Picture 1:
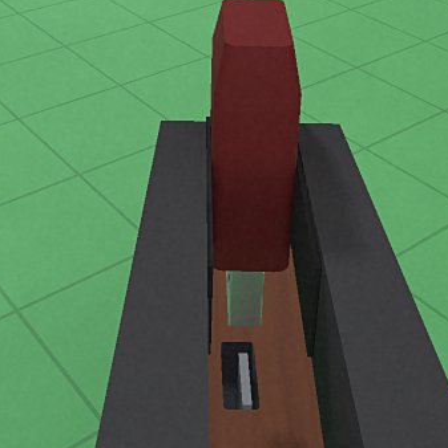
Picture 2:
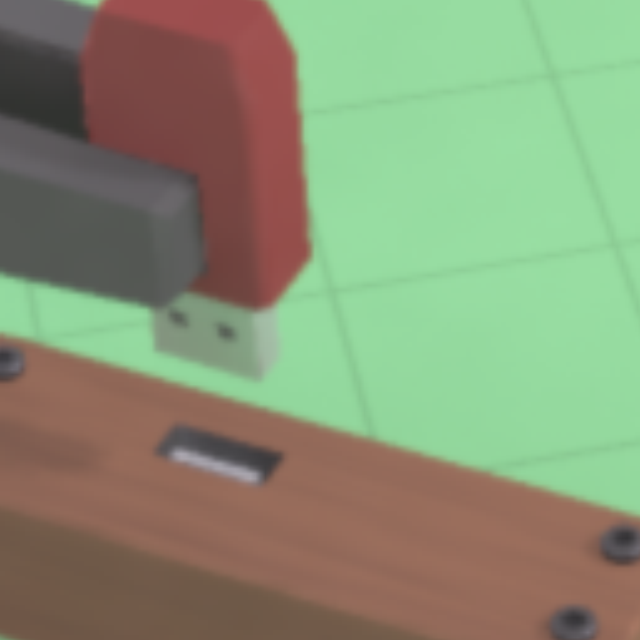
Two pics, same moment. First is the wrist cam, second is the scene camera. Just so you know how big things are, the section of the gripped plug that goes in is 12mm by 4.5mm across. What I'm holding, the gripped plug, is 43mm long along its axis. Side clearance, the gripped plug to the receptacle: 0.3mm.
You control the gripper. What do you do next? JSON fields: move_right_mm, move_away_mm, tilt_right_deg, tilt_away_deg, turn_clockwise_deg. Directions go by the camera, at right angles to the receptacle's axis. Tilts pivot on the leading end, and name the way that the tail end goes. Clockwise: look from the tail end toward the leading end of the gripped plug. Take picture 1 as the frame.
{"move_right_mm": 0.0, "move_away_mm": -1.0, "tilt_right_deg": 0, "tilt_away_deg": 0, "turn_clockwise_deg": -1}
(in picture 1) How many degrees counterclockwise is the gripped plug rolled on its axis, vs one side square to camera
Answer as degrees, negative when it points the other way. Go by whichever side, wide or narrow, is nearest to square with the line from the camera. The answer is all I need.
4
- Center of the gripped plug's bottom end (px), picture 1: (242, 296)
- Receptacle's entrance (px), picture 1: (239, 374)
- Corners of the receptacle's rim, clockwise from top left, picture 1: (220, 341), (253, 341), (260, 409), (223, 409)
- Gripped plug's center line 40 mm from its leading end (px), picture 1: (254, 44)
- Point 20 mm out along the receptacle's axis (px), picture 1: (244, 266)
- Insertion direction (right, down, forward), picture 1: [-0.01, 0.92, 0.40]
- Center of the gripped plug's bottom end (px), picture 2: (217, 354)
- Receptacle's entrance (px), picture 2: (219, 454)
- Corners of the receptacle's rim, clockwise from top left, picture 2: (175, 421), (286, 454), (263, 487), (151, 454)
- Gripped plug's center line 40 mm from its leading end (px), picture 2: (186, 31)
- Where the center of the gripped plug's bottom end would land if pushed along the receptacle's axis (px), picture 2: (227, 457)
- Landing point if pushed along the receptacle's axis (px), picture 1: (239, 368)
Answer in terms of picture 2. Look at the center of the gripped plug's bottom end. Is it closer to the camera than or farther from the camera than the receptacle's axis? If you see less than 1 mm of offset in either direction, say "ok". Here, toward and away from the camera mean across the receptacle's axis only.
ok
